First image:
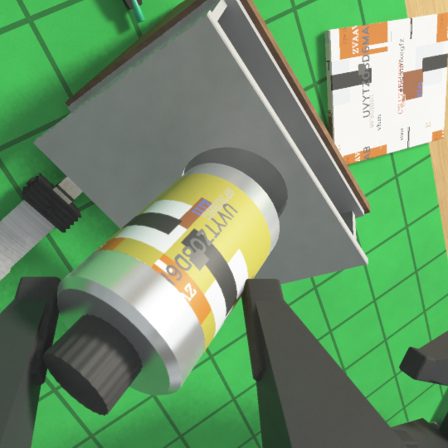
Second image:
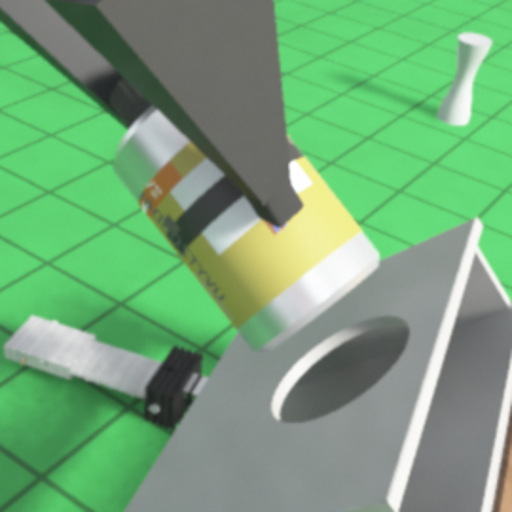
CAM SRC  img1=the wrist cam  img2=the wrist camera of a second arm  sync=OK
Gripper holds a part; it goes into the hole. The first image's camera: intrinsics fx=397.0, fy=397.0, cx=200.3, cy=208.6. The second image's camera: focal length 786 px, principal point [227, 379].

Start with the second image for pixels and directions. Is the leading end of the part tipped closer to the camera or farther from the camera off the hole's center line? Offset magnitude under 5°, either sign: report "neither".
Closer
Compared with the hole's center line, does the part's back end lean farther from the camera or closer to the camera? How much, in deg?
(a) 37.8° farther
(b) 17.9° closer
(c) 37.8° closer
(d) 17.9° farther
d
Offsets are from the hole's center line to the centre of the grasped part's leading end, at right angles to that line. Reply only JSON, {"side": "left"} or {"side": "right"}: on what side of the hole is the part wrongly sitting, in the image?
{"side": "right"}
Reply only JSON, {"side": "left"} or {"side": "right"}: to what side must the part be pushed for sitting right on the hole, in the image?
{"side": "left"}
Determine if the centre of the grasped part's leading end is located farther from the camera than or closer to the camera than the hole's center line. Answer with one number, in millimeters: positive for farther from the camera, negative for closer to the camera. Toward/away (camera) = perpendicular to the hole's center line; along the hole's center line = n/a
+1
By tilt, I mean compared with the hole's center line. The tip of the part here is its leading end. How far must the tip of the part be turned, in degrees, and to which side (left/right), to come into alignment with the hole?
2.3 degrees, left
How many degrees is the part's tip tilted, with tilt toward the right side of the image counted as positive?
2.3°
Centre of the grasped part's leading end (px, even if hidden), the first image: [228, 211]
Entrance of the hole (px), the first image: [232, 192]
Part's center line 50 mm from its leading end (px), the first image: [138, 313]
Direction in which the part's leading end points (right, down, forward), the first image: [0.52, -0.53, 0.67]
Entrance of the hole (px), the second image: [338, 367]
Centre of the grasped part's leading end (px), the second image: [320, 310]
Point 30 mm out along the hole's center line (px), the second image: [272, 276]
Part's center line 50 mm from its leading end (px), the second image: [197, 151]
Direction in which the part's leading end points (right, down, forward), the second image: [0.62, 0.79, 0.03]
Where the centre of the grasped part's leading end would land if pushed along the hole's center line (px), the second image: [353, 356]
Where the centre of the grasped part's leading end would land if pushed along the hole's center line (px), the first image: [236, 183]
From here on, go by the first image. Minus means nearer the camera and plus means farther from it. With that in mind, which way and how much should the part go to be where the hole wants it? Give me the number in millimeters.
+5 mm
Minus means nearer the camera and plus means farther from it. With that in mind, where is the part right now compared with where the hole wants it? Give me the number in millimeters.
-5 mm
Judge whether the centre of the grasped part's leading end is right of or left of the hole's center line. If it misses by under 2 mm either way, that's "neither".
neither
